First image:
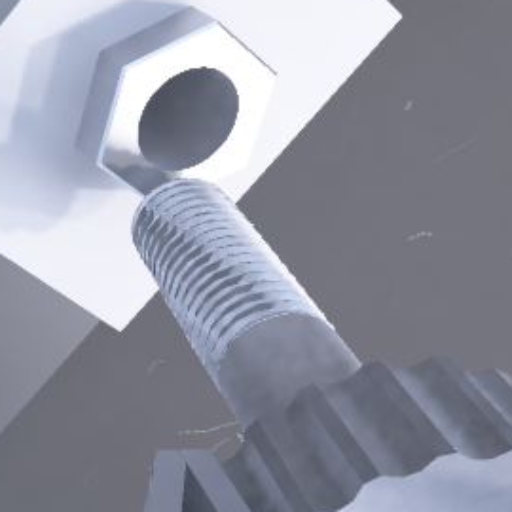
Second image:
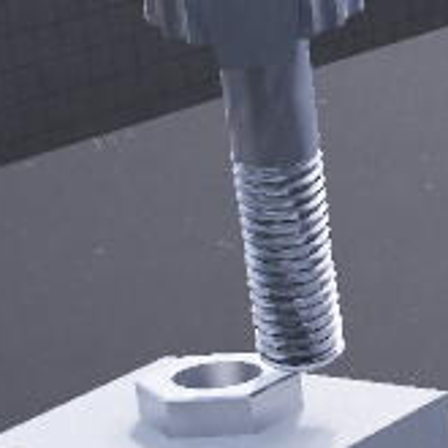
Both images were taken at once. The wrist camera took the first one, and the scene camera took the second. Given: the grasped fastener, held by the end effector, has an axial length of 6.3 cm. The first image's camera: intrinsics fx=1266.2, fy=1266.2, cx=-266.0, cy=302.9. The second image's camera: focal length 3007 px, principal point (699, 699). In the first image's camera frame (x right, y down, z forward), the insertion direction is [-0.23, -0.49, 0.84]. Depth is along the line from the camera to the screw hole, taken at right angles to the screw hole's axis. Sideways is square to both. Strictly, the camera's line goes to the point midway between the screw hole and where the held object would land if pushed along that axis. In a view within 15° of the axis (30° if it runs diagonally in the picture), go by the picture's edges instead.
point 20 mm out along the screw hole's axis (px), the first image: (295, 195)
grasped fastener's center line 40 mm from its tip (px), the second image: (267, 85)
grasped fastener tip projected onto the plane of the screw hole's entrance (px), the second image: (302, 366)
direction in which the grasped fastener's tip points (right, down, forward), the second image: [0.03, 0.79, 0.61]
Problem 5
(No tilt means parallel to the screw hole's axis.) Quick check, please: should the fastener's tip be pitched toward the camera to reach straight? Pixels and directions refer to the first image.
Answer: Yes
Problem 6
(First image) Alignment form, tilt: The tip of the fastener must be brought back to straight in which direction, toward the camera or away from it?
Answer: The tip must be brought back 11° toward the camera.
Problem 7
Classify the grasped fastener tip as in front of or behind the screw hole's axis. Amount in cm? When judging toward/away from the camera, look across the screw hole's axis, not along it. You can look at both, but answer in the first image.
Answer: behind, 0.7 cm
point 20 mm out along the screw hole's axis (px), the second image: (199, 233)
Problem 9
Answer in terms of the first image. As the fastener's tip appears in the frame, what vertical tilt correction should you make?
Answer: Tip tilted down
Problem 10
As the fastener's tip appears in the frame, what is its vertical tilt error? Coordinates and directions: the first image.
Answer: Tip tilted up
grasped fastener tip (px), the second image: (301, 351)
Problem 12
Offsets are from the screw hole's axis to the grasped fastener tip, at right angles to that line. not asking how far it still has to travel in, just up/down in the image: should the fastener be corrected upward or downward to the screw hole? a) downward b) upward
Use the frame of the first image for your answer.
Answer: b
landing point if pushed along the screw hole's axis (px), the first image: (170, 213)
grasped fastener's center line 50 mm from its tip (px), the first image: (366, 492)
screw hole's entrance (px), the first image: (188, 120)
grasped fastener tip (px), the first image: (180, 221)
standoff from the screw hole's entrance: 0.2 cm
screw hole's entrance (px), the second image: (217, 374)
